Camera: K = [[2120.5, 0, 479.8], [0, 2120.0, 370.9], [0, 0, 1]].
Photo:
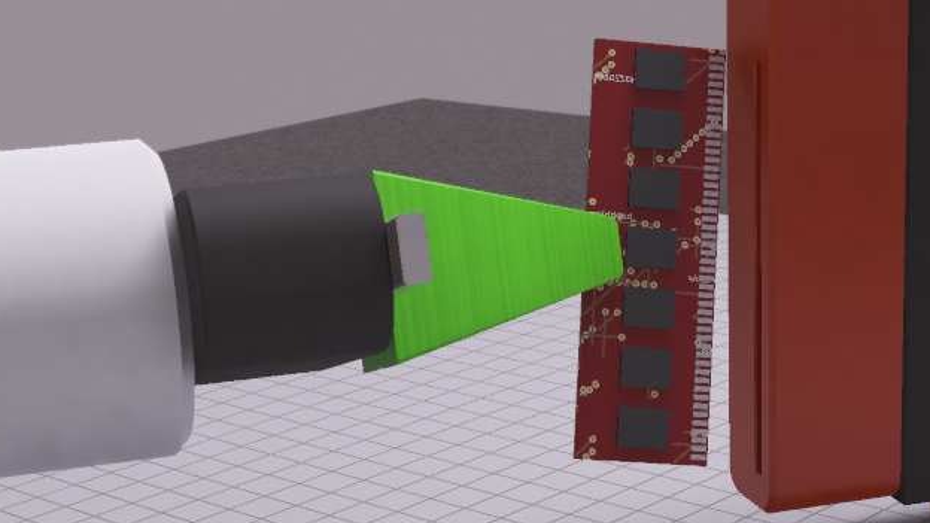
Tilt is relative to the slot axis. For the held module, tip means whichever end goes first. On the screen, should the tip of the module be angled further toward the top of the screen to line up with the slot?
Yes
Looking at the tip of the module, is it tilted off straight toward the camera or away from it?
Toward
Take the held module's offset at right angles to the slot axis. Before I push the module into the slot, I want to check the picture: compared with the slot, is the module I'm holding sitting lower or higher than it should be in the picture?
higher
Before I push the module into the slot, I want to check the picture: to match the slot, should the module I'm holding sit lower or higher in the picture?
lower
